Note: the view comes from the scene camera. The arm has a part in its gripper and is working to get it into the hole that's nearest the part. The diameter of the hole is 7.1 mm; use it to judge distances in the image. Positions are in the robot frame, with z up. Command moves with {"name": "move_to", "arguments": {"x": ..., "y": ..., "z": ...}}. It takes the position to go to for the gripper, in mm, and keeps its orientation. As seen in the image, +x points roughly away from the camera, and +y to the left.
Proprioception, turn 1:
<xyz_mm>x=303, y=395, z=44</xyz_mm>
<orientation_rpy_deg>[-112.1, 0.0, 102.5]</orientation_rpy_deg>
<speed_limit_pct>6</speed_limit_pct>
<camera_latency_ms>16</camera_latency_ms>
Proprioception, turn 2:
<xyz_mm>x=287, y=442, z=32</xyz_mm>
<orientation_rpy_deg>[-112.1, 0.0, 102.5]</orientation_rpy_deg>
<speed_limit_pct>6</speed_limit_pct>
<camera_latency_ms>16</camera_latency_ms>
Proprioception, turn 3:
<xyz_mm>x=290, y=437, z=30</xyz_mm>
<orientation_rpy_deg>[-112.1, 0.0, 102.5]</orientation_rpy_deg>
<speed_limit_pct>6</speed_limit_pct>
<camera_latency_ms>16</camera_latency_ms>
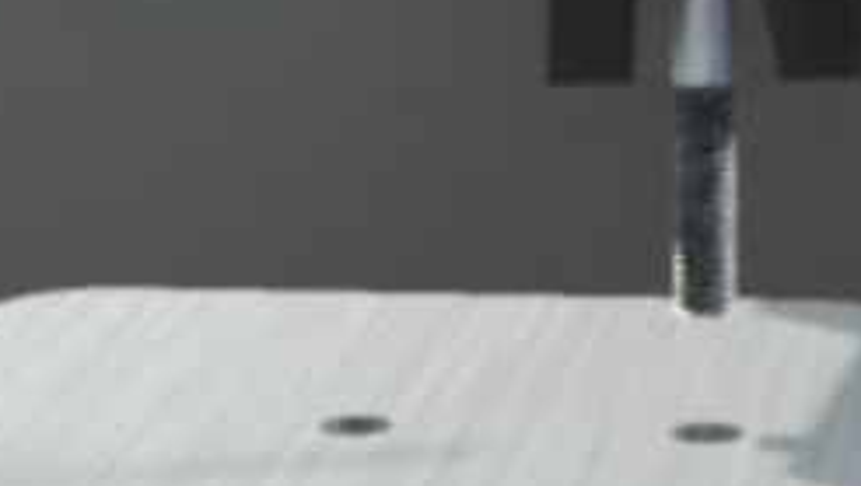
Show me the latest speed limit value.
6%
